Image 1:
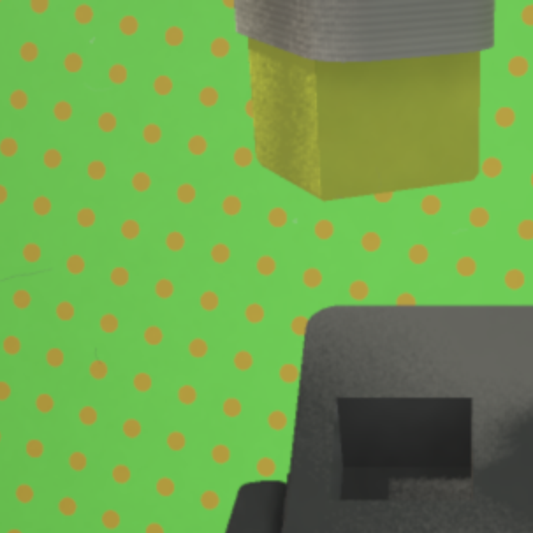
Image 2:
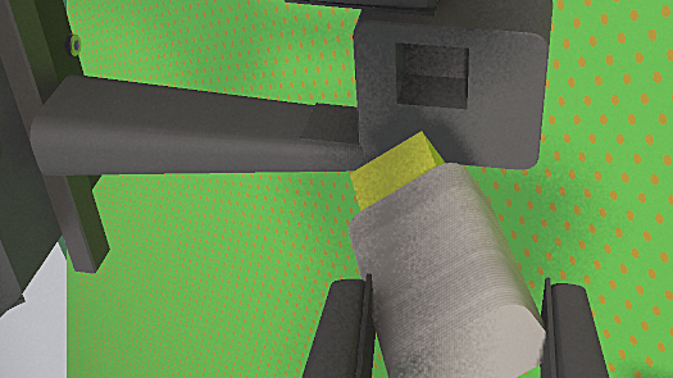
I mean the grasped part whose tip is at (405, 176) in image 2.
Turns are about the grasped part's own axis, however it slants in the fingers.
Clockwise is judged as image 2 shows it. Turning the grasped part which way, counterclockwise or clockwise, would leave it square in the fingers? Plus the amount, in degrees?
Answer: clockwise, 28 deg
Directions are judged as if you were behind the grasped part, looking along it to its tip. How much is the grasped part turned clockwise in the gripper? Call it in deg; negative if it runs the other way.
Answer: -28
